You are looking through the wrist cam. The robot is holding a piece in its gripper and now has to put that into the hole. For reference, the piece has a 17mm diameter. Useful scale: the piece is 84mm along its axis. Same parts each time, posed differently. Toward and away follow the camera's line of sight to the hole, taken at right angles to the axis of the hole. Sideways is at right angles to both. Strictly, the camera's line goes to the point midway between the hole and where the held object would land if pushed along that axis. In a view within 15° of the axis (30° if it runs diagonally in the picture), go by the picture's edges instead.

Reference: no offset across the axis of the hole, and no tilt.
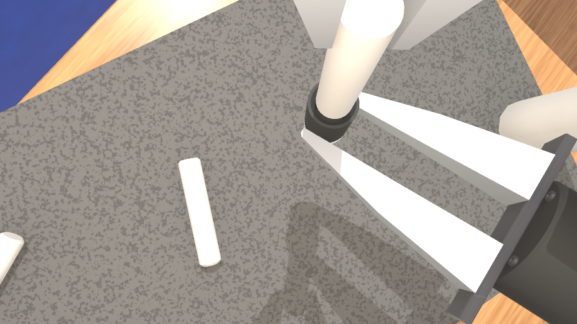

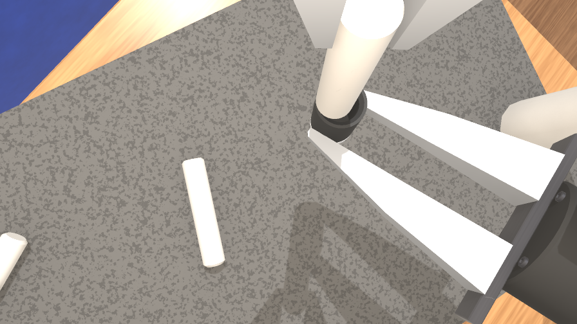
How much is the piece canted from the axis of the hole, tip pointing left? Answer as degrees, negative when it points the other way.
0
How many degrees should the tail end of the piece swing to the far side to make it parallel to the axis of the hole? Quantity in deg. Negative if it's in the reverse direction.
0
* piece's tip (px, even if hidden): (333, 102)

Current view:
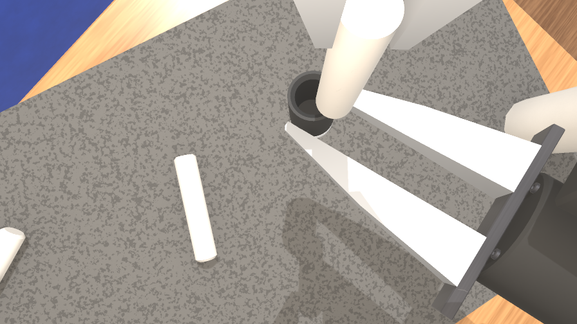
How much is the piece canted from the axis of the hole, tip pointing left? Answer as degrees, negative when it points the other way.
+2
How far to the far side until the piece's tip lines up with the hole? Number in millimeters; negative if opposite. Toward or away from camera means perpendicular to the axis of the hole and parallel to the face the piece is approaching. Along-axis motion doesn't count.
+1.7
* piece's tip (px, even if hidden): (333, 102)

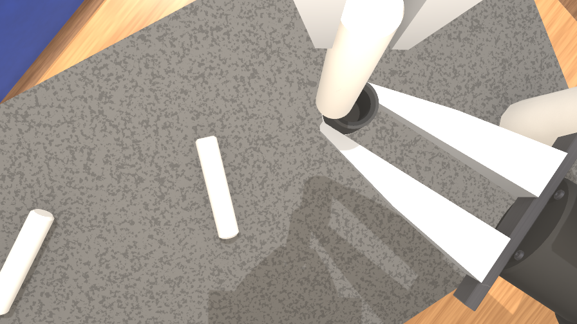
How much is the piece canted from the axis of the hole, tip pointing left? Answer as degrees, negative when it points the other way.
+1
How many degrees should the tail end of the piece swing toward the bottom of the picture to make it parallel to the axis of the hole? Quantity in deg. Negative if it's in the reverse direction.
+8
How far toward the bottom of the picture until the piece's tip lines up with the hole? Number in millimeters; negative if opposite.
-0.2
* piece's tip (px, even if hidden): (333, 102)

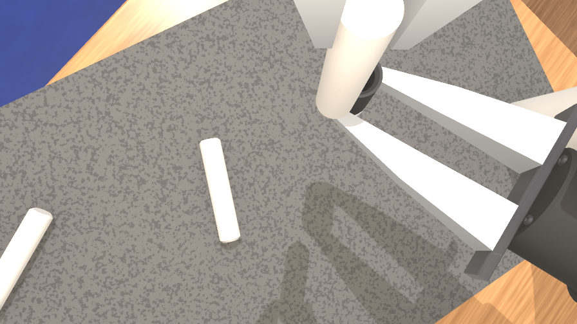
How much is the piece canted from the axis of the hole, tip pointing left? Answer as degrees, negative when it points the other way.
0
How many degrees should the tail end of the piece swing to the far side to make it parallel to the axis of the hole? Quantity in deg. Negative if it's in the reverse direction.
0
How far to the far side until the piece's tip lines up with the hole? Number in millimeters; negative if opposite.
+21.8
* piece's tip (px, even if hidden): (333, 102)

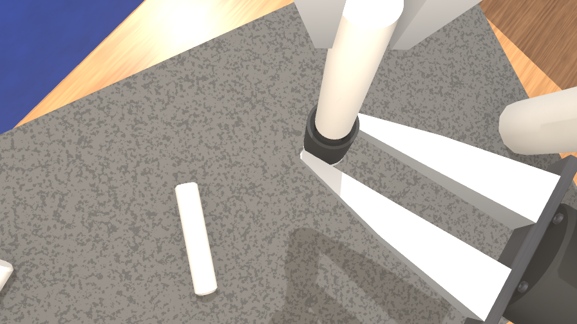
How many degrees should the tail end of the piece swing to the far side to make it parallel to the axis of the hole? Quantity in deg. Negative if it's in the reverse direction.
-4
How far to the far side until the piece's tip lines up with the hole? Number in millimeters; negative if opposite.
0.0
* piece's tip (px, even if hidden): (333, 123)

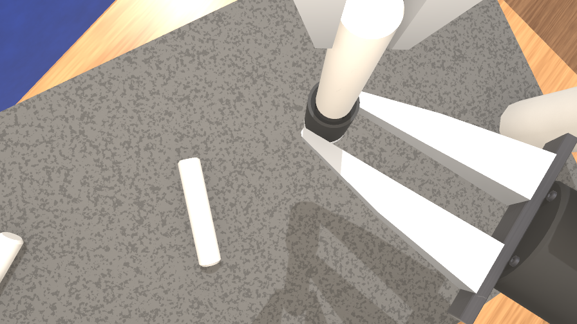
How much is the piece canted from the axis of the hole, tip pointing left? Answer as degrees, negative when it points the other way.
0
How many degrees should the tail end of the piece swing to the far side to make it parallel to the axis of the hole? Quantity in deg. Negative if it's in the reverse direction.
0
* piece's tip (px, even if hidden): (333, 102)

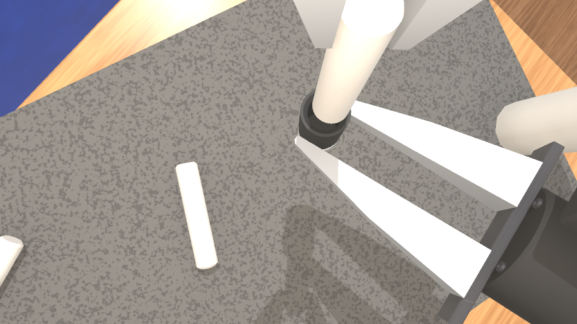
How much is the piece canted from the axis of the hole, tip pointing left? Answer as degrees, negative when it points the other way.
0
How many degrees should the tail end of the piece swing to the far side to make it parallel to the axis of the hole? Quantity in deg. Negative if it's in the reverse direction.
-2
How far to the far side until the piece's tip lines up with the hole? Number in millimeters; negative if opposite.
-1.2
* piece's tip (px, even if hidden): (330, 106)
